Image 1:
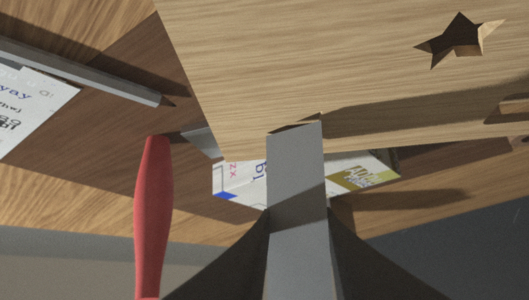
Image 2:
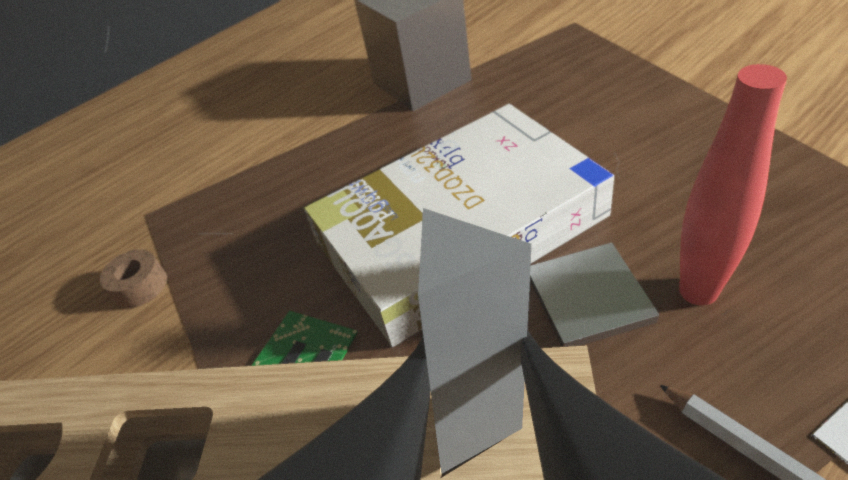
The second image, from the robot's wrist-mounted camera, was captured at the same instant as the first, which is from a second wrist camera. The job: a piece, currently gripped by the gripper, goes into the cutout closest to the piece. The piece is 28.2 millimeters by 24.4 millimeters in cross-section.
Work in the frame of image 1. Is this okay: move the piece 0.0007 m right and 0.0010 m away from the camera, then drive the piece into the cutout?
No. Swing the piece's tail end 4° right and 4° toward the camera, pivoting on its tip. Then make that move, and guide it straight in.
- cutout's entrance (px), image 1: (302, 129)
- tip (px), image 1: (301, 134)
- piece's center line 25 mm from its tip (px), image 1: (304, 187)
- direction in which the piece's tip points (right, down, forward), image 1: [-0.01, -0.93, 0.36]
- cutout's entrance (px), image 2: (467, 431)
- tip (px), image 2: (468, 429)
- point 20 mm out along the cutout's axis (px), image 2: (460, 399)
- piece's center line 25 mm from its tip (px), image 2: (465, 381)
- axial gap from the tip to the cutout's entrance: 0.0030 m
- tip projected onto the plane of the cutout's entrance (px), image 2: (469, 433)
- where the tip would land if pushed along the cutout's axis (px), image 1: (300, 128)
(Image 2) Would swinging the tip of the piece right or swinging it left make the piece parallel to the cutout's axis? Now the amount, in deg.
4° right
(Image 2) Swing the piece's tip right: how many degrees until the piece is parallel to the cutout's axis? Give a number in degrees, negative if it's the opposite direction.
+4
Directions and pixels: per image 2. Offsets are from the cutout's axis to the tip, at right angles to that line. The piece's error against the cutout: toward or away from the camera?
Toward
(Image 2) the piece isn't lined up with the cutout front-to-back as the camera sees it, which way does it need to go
back, away from the camera
